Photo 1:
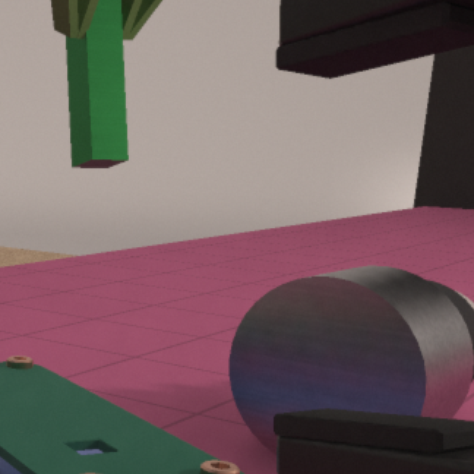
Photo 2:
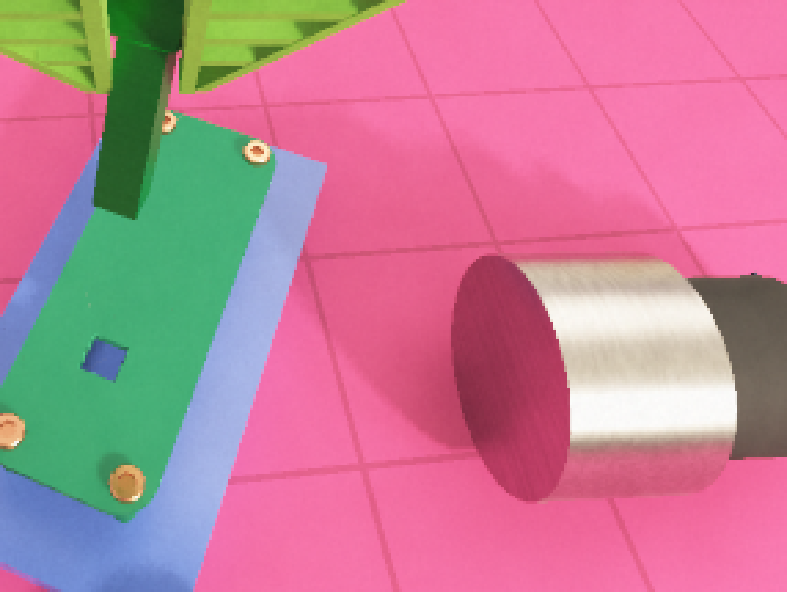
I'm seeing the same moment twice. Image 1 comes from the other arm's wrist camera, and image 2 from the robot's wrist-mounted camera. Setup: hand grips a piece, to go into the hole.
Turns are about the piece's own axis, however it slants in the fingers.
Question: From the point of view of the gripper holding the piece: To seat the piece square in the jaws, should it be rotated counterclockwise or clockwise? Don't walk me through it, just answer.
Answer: Counterclockwise
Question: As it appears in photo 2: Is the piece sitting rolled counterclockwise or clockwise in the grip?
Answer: Clockwise
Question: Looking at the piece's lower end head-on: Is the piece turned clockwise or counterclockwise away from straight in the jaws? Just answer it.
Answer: Counterclockwise
